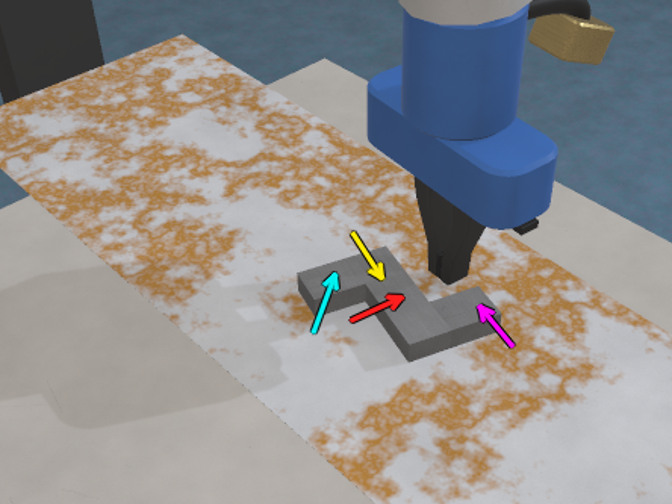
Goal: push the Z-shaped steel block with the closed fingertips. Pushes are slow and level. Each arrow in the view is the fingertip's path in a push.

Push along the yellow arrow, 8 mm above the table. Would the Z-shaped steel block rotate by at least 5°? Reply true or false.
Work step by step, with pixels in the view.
The push goes from (353, 233) to (381, 277).
In the view, it goes mostly down.
The center of mass is at (396, 301).
The push's line passes through the center of mass.
Pushing down, through the center of mass, slides it with almost no turn.
Answer: false
